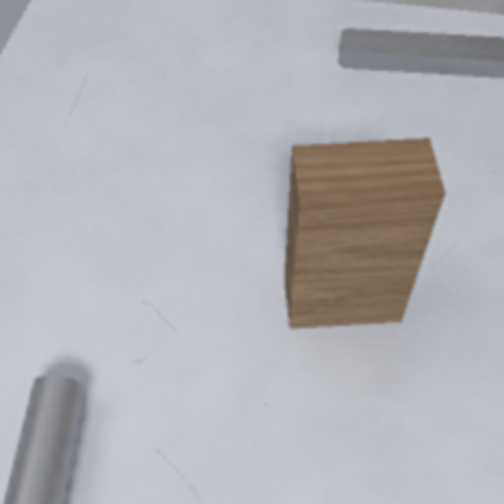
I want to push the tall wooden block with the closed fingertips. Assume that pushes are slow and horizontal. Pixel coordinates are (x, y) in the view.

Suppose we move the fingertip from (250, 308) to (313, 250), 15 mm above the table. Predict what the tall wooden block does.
It slides, and turns clockwise by about 45° (seen from above).
